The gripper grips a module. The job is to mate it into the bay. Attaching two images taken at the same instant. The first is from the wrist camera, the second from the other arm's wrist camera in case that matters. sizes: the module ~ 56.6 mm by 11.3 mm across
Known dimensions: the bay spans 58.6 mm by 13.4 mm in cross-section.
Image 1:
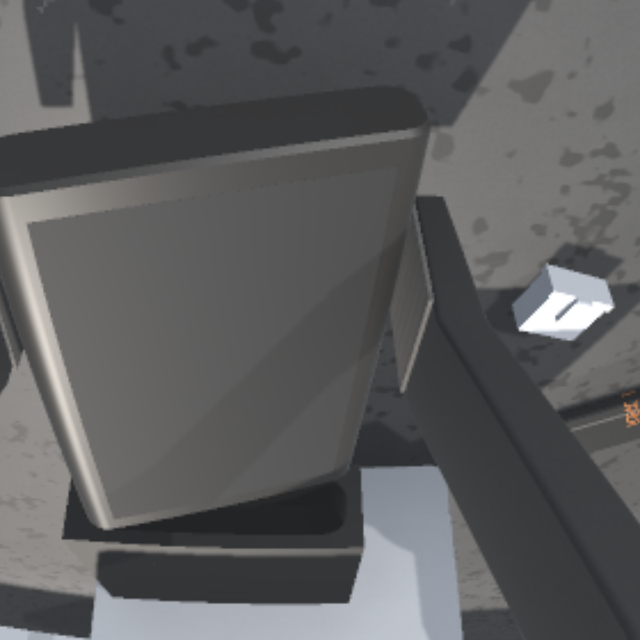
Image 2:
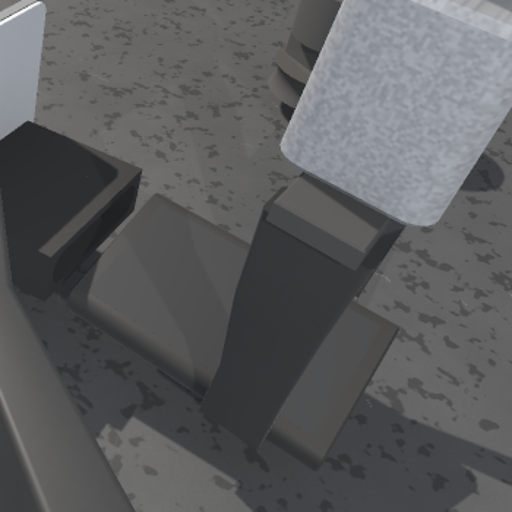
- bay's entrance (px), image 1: [212, 505]
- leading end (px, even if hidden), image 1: [218, 484]
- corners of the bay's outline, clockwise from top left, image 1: [85, 472], [346, 477], [348, 533], [78, 526]
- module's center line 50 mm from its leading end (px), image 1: [213, 341]
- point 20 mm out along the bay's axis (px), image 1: [202, 468]
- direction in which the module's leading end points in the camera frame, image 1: [-0.06, 0.74, 0.67]
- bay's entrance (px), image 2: [96, 231]
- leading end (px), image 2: [112, 248]
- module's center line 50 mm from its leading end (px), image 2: [241, 325]
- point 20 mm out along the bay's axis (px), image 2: [146, 255]
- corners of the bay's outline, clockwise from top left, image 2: [55, 259], [137, 179], [131, 208], [50, 289]
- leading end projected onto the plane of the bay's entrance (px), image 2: [92, 238]
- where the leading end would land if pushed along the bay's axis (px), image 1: [222, 498]
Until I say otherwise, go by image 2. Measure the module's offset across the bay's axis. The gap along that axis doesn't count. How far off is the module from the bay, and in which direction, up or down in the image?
2.7 mm down
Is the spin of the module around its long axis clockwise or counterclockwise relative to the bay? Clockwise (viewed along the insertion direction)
counterclockwise
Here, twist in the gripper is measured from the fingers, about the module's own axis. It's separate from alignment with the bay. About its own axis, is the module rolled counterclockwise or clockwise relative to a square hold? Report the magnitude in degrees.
counterclockwise, 17°
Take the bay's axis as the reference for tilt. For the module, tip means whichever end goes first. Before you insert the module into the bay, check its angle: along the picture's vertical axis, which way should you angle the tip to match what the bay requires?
Down
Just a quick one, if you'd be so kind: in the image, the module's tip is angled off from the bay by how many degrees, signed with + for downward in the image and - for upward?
-5°
